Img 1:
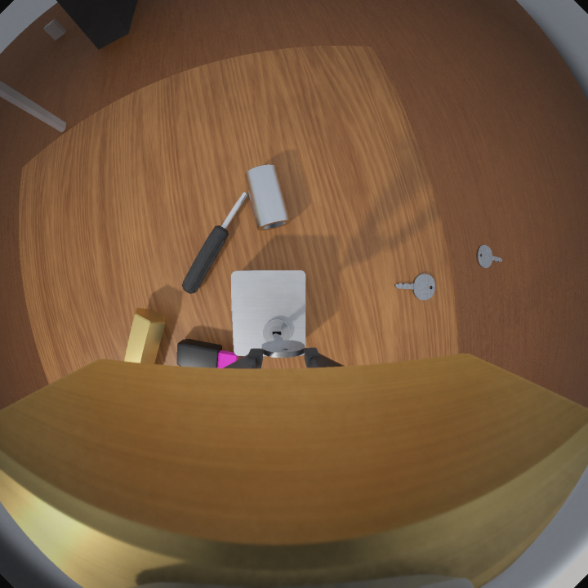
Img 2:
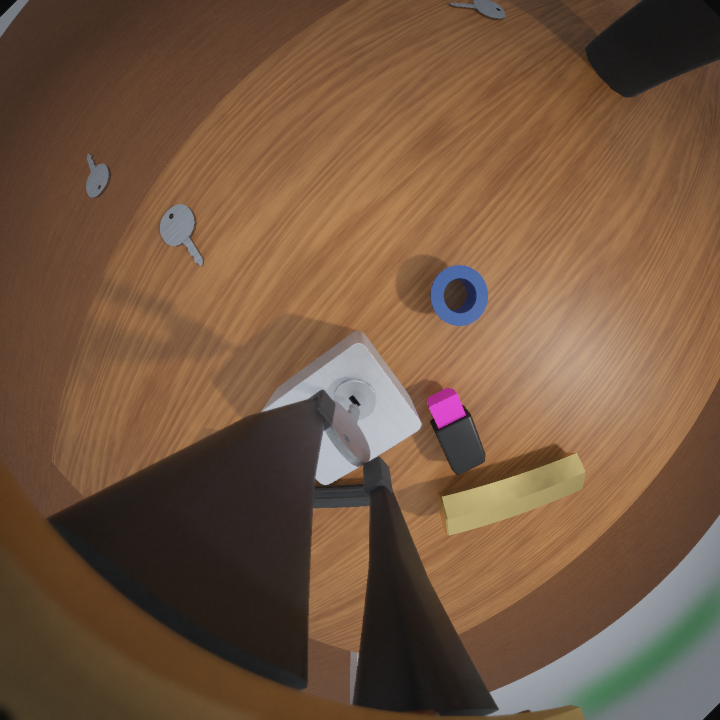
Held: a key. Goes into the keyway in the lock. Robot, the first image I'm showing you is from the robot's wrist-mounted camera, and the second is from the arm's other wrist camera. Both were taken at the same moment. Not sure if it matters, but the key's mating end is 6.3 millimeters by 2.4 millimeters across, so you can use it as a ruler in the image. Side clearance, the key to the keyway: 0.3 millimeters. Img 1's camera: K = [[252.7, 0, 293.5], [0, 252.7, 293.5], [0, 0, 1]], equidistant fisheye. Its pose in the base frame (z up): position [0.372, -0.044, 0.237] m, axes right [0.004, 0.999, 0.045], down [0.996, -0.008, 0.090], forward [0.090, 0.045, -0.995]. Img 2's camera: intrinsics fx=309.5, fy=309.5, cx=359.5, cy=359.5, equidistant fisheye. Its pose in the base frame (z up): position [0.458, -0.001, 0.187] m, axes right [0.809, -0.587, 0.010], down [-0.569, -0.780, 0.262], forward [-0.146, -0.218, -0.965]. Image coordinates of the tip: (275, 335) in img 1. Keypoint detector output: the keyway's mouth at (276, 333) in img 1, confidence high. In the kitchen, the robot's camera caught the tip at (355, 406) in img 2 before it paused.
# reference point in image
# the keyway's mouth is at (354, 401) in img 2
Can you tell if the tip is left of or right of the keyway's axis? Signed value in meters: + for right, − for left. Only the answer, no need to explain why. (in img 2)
0.0004
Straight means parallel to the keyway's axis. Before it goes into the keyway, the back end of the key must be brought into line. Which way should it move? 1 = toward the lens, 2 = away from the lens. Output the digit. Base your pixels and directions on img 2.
2
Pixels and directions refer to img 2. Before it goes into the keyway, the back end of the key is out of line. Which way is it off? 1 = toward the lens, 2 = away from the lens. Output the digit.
1
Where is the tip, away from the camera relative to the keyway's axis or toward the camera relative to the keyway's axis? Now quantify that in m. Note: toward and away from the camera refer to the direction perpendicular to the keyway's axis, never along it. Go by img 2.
away, 0.0004 m
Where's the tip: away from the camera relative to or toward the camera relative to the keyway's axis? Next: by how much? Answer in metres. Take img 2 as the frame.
away, 0.0004 m
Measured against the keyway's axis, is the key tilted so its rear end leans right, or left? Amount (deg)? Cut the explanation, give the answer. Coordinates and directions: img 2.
left, 6°
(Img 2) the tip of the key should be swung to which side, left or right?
left
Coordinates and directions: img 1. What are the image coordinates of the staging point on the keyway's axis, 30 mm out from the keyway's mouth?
(275, 343)
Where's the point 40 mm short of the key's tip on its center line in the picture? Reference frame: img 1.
(284, 350)
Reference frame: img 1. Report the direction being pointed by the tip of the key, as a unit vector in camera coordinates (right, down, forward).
[-0.20, -0.08, 0.98]
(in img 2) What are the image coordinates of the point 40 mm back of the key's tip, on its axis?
(344, 437)
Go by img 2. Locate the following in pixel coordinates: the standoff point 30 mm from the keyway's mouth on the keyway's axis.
(354, 429)
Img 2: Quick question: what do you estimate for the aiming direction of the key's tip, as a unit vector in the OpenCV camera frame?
[0.08, -0.14, 0.99]
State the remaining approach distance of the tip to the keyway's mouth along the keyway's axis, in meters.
0.0054 m
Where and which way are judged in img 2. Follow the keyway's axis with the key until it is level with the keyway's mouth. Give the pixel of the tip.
(355, 402)
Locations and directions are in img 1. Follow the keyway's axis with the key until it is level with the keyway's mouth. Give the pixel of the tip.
(276, 333)
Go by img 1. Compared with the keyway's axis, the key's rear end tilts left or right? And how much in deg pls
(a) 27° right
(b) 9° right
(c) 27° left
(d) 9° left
b
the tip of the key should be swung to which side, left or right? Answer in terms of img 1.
right
